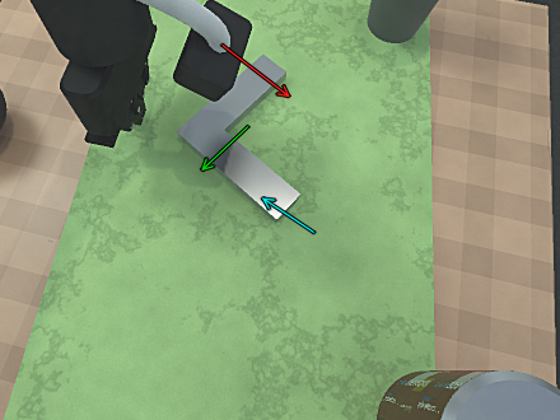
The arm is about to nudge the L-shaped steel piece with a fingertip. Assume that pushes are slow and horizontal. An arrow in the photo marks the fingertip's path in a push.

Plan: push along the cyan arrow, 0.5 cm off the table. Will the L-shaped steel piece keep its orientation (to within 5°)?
No

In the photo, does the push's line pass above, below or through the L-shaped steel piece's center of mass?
Below it

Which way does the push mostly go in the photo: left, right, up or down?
left

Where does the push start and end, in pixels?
From (314, 232) to (263, 198)
